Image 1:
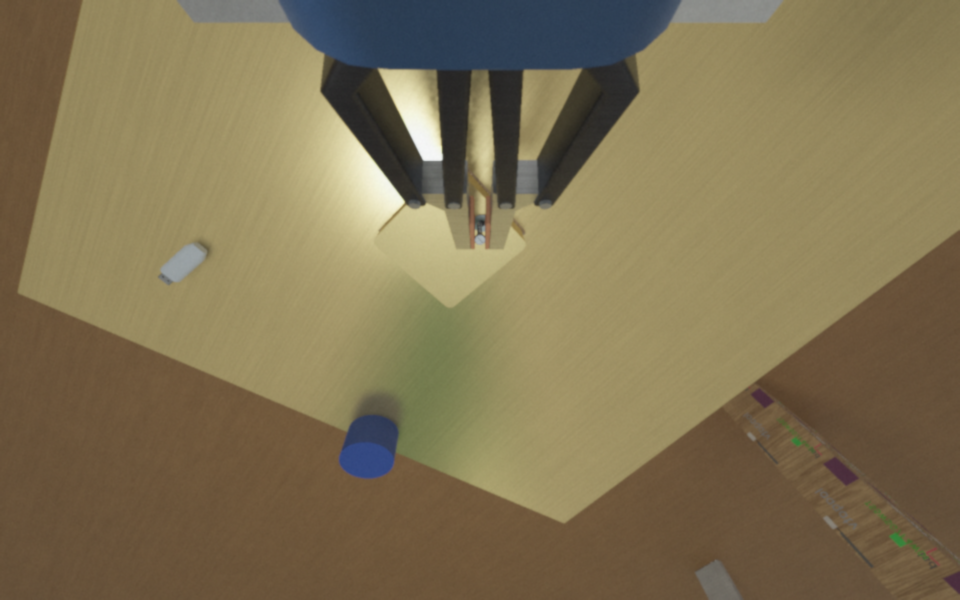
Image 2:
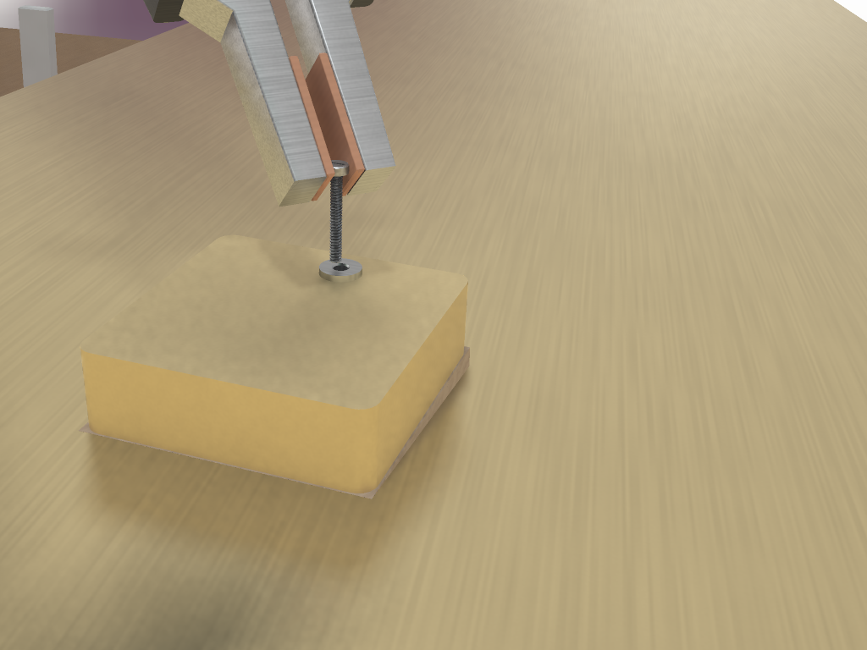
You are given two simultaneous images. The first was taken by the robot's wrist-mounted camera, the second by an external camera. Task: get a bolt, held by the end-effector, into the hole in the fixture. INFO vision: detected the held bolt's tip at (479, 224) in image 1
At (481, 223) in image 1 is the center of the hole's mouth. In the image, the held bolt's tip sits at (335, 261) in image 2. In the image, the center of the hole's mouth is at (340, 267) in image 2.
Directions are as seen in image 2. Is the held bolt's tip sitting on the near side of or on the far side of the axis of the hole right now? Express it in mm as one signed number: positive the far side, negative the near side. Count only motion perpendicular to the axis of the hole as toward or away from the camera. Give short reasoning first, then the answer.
Image 2: tip at (335, 261), hole at (340, 267)
Image 1: tip at (479, 224), hole at (481, 223)
Let g be the gap along the axis, d the offset away from image 2's camera, and s the offset to the right in image 2
s ≈ -1.2 mm
In image 2 it looks 1.4 mm out along the axis: 0.91 g + 0.41 d = 1.4
In image 1 it looks 0.6 mm out along the axis: 0.33 g - 0.85 d + 0.42 s = 0.6
Solving: g = 1.8 mm, d = -0.6 mm
So: -0.6
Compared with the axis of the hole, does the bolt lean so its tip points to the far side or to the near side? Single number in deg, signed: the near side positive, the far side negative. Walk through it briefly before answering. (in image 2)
If it were straight, the bolt would be seen about 66° from end-on
It's seen about 67° from end-on
Its tail end leans 67 - 66 = 1° to the far side, so its tip points to the near side
So: 1
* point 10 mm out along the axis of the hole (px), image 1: (481, 229)
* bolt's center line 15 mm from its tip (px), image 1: (479, 233)
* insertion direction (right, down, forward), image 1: [-0.01, -0.52, 0.86]
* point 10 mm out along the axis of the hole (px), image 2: (340, 228)
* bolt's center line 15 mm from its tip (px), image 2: (336, 202)
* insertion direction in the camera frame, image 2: [-0.04, 0.89, 0.46]
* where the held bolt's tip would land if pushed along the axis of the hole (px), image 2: (335, 268)
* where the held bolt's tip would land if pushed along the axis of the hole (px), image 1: (479, 223)
